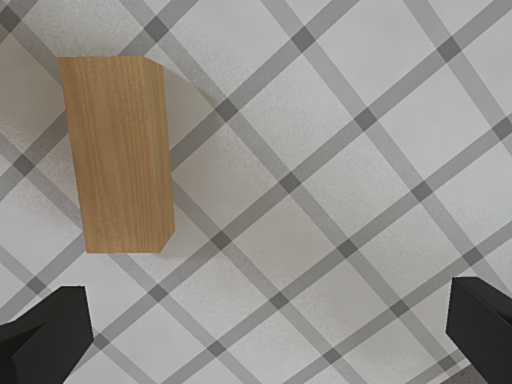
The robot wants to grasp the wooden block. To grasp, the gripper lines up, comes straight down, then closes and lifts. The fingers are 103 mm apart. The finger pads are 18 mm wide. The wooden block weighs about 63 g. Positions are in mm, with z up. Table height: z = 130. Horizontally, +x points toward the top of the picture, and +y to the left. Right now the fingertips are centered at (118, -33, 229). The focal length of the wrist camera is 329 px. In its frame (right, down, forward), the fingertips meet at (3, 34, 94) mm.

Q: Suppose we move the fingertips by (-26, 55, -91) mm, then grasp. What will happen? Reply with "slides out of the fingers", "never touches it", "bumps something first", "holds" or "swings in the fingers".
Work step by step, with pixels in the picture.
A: Open fingertips: (78, 259) and (257, 255)
Their height above the table: 8 mm
Way in: clear.
Between the pads: nothing. They close 4 mm to the side of it.
Answer: never touches it

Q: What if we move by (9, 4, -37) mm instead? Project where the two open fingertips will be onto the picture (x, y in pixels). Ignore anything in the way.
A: (122, 238) and (386, 231)
